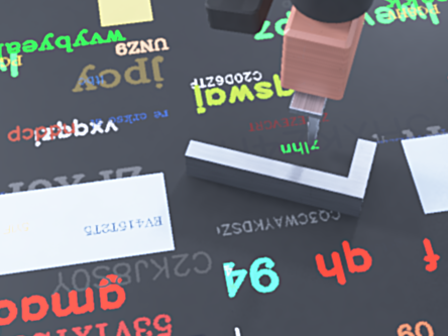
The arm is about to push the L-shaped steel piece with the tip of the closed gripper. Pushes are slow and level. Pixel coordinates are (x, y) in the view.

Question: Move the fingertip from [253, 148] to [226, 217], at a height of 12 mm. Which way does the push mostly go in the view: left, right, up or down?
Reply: down

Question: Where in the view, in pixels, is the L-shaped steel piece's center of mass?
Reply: [292, 176]

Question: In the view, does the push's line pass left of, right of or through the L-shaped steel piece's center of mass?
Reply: Left of it

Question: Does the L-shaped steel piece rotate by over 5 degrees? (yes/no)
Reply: yes
